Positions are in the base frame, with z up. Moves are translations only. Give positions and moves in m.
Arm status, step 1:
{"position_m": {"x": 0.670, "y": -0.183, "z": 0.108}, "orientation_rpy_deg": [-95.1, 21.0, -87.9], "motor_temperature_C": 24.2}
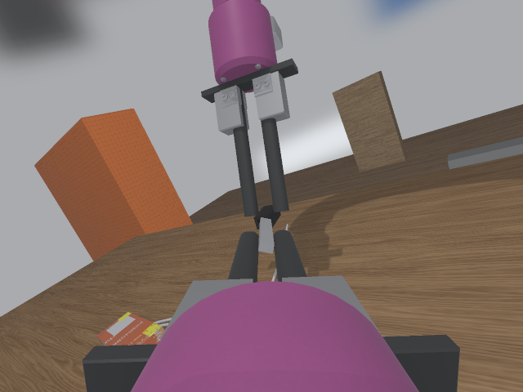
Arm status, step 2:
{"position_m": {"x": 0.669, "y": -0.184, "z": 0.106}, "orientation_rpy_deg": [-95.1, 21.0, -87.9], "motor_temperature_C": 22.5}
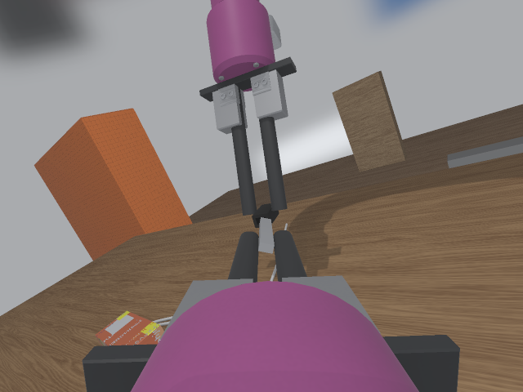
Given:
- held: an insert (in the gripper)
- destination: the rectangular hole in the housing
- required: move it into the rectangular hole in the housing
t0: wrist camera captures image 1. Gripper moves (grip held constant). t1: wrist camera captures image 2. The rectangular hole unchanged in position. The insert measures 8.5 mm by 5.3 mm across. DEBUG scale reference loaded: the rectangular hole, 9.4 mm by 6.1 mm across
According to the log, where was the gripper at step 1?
{"x": 0.670, "y": -0.183, "z": 0.108}
